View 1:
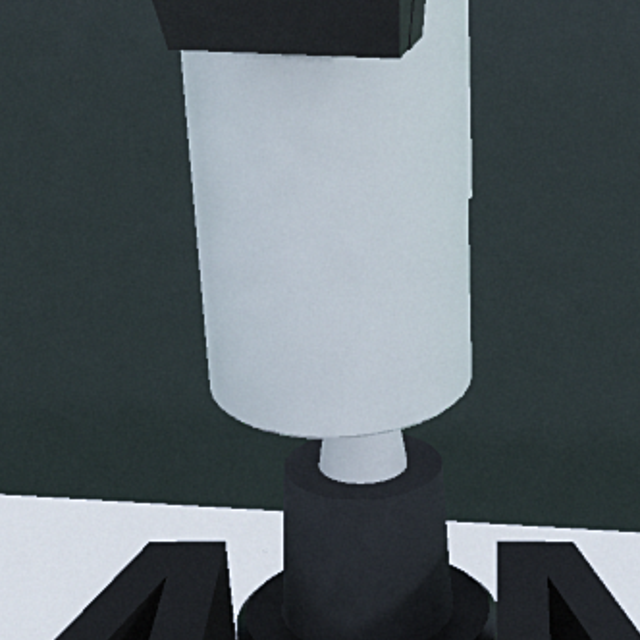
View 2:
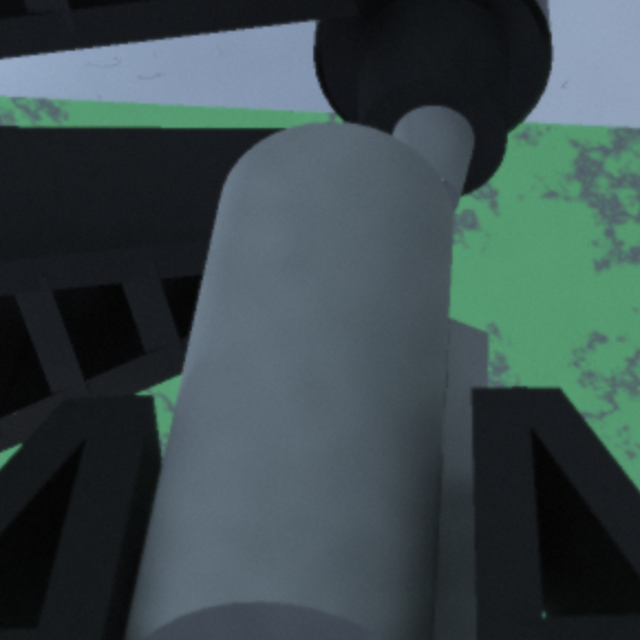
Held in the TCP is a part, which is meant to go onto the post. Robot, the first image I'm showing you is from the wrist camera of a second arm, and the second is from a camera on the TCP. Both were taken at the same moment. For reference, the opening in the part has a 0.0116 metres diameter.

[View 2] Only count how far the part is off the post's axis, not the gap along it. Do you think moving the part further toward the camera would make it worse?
No
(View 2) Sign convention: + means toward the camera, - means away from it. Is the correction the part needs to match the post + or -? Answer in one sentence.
The correction is +.
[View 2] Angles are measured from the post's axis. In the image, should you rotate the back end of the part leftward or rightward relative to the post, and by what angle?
Rightward, 2°
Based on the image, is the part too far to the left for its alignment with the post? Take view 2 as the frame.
Yes
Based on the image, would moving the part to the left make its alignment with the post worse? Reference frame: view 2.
Yes
